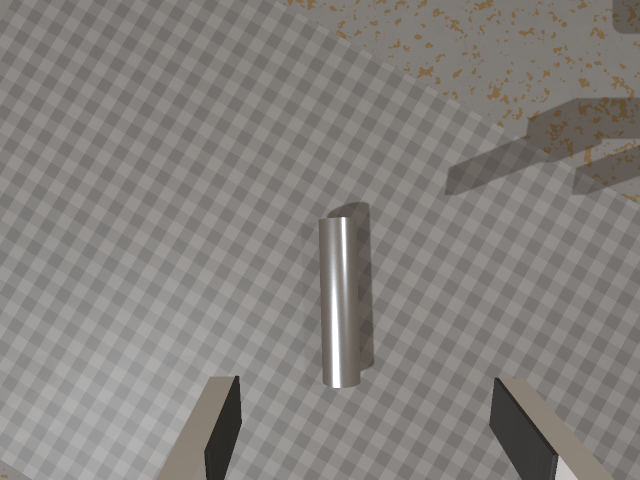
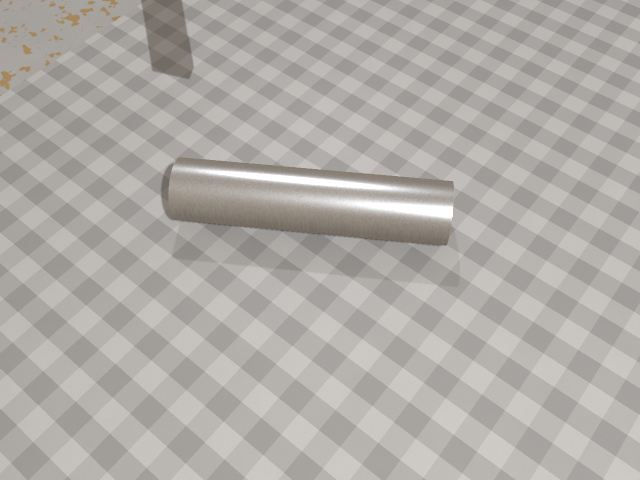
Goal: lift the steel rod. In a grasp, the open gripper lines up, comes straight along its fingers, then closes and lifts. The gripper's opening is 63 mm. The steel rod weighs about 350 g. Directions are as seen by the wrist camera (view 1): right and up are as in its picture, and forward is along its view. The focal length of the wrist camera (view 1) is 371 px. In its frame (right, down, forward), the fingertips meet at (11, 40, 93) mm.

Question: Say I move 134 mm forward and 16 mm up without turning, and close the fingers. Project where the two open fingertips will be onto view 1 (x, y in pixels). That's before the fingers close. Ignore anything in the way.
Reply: (287, 279) and (390, 279)

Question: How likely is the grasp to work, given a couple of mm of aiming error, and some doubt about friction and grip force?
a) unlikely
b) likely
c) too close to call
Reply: c

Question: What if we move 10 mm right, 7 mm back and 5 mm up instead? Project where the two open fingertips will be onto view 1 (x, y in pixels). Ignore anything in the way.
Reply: (275, 391) and (547, 393)

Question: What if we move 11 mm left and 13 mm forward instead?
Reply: (210, 380) and (430, 382)
